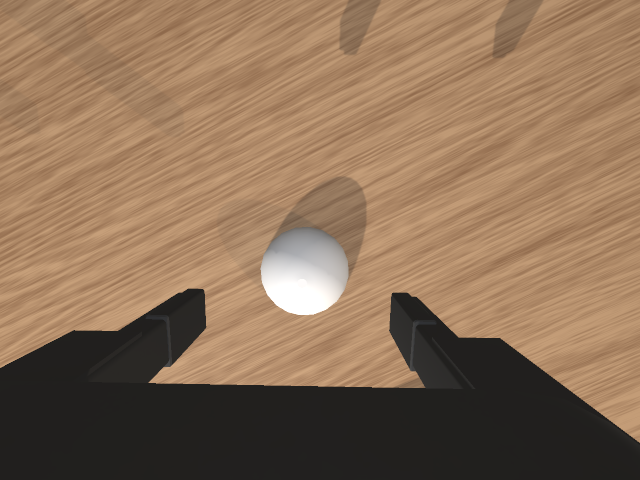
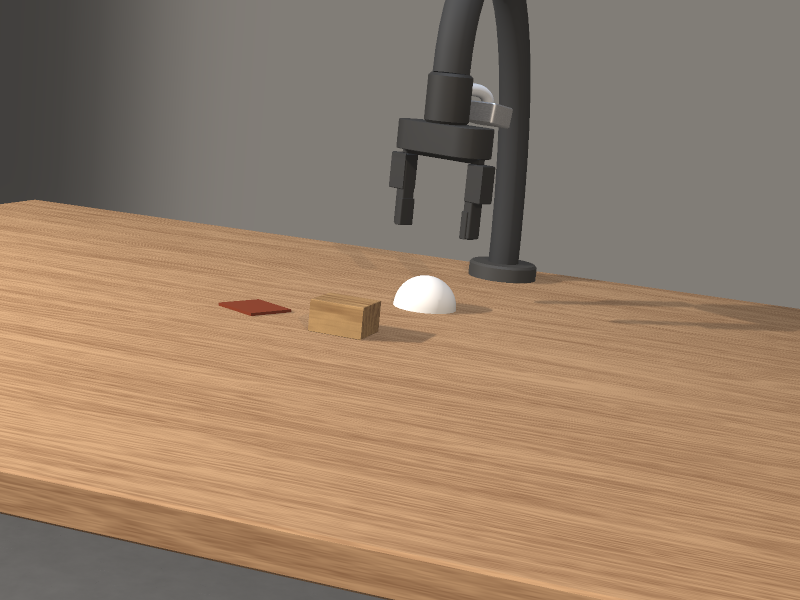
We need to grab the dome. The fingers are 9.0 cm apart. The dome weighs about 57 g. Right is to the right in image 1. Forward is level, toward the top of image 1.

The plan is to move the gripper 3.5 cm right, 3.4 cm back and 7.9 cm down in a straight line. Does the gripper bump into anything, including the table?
Yes.
